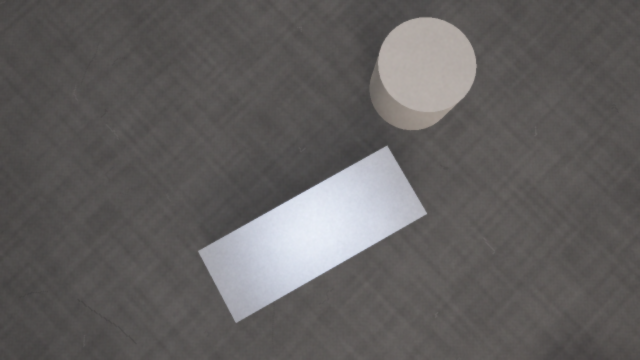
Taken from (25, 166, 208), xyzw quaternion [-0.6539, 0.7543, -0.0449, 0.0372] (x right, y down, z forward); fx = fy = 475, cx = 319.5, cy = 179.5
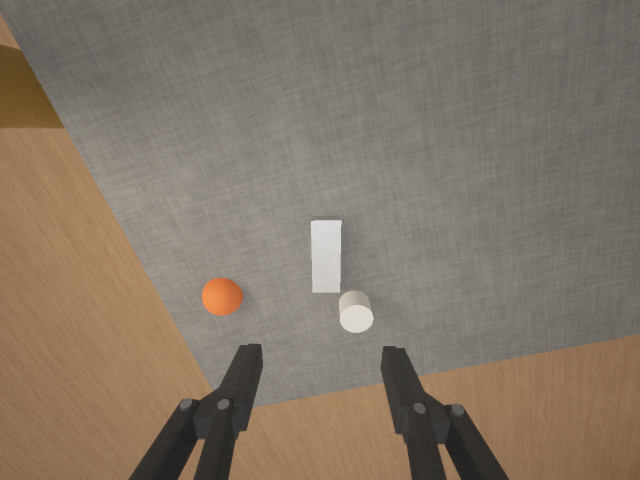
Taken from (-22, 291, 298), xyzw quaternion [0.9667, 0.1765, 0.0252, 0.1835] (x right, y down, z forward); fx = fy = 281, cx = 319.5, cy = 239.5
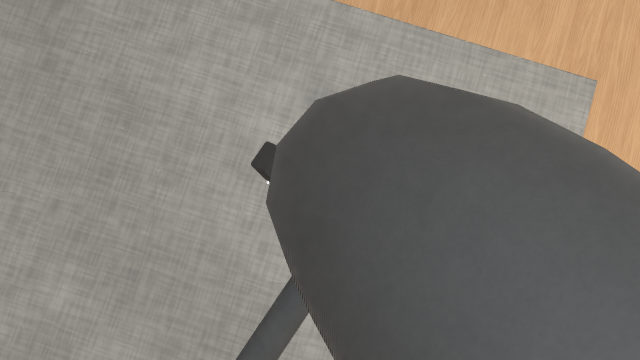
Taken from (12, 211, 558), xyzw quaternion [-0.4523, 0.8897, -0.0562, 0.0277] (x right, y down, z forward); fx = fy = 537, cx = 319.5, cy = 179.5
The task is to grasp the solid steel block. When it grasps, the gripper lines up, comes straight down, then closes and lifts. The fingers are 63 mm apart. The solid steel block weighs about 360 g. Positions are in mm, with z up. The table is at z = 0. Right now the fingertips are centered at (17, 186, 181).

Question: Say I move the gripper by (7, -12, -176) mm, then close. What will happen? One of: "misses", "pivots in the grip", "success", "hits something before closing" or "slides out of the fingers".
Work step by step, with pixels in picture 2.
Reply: Open fingertips: (298, 249) and (353, 249)
Their height above the table: 5 mm
Way in: clear.
The fingers overlap it by 12 mm from their tips.
Width at the pads: 31 mm
Once gripped, the pads press on it head-on.
Weight: about 360 g
Center of mass: (326, 255), 6 mm horizontally from the middle of where it's gripped
The pads can hold that.
Answer: success

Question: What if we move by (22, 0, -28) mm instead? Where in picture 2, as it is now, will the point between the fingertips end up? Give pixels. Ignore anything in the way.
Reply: (355, 333)

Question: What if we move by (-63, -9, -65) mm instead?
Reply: (238, 274)

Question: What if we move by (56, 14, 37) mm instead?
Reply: (460, 437)

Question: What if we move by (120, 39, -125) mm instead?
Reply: (455, 263)

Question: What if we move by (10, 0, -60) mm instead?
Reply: (334, 299)

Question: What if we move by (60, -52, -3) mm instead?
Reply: (382, 440)

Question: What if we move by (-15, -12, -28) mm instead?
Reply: (292, 330)

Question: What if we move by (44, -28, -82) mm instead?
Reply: (358, 322)
